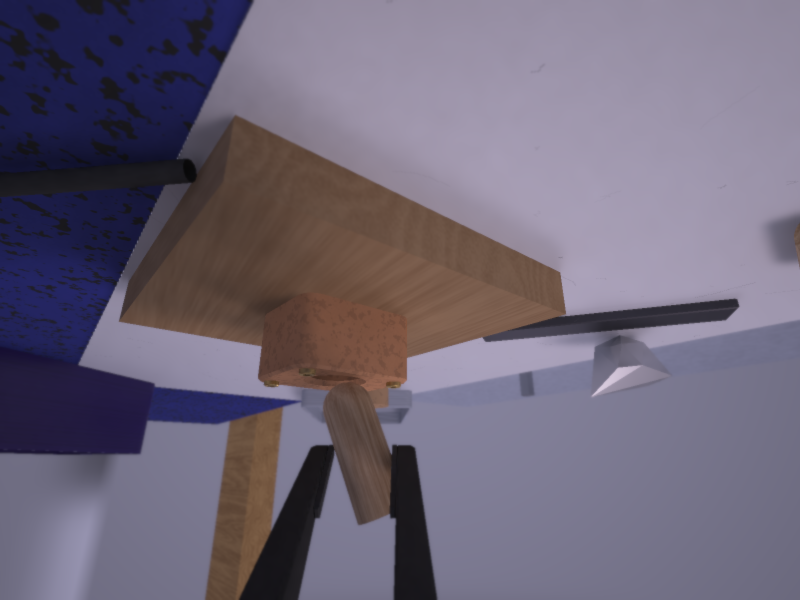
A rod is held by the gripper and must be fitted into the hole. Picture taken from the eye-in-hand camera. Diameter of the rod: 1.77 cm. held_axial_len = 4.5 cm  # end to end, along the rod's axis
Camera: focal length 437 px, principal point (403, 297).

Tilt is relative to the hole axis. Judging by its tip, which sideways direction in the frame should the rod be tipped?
Right
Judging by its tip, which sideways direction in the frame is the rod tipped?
Left
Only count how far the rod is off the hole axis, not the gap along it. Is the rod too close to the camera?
Yes.
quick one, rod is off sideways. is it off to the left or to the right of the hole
to the right
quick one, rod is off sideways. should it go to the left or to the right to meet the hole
to the left
